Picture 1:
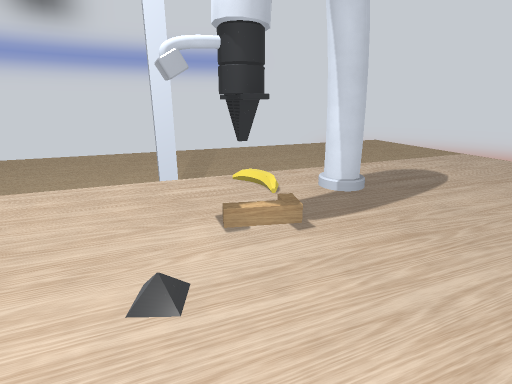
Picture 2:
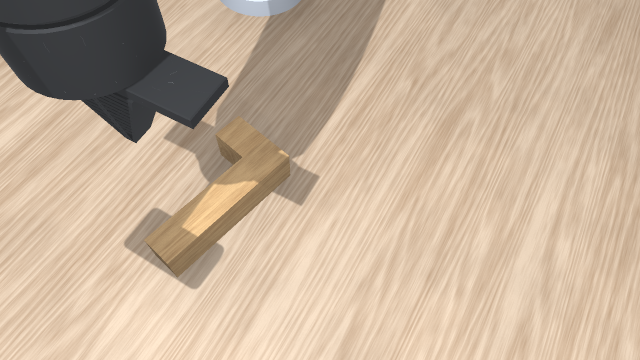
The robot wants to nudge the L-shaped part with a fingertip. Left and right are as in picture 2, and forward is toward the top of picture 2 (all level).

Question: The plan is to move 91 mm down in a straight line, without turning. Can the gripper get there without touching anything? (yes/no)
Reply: no
